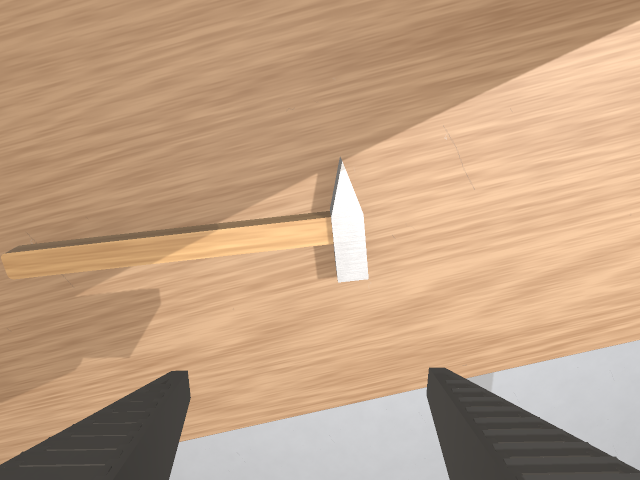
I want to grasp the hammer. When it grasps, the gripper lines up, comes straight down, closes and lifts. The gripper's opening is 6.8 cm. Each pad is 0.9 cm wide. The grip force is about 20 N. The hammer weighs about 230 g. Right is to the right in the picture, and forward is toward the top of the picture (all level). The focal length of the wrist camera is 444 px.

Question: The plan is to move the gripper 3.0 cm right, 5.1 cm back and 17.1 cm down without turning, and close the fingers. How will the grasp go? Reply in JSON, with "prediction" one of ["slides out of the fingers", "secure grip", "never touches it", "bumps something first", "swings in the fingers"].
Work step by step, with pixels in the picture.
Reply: Open fingertips: [303, 288] and [401, 287]
Their height above the table: 0.8 cm
Way in: clear.
Between the pads: nothing. They close 0.5 cm to the side of it.
Answer: {"prediction": "never touches it"}

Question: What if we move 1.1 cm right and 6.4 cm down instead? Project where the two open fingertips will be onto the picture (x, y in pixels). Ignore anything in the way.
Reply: [253, 287] and [414, 285]

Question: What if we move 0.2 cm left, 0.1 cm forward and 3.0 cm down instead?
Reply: [206, 327] and [400, 325]

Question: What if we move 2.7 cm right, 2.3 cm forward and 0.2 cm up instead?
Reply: [282, 316] and [537, 313]

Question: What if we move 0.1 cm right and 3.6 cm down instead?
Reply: [218, 320] and [406, 318]

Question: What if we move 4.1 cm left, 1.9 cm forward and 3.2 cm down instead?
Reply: [85, 278] and [288, 277]
